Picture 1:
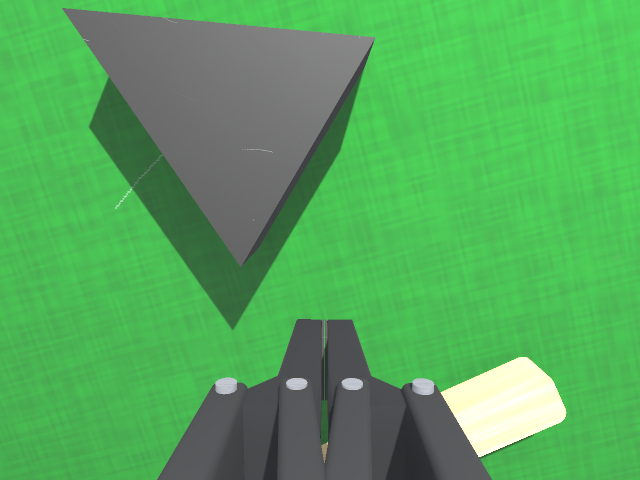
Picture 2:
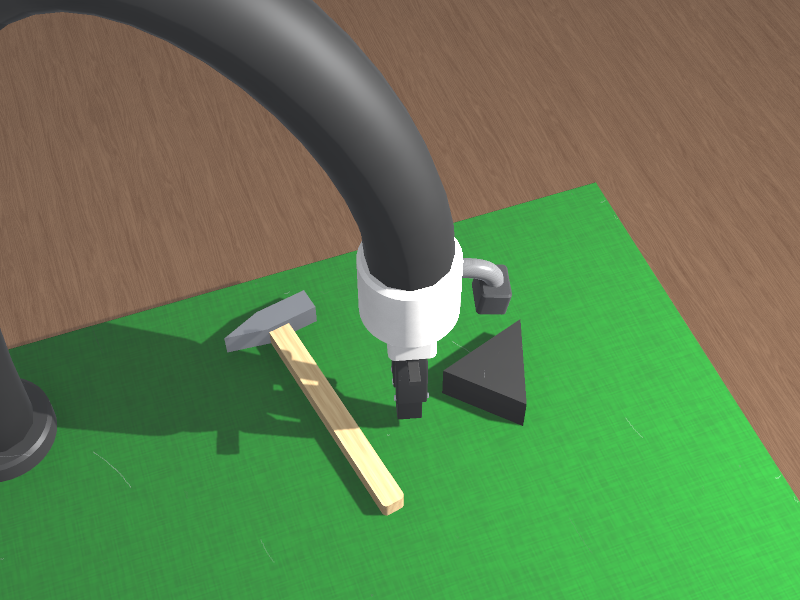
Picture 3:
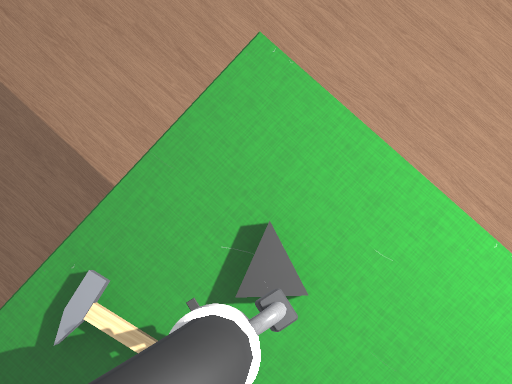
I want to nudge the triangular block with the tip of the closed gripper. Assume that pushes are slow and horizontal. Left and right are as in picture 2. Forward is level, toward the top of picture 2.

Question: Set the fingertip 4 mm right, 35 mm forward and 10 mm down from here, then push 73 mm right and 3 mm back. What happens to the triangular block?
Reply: It slides, and turns counterclockwise by about 25° (seen from above).
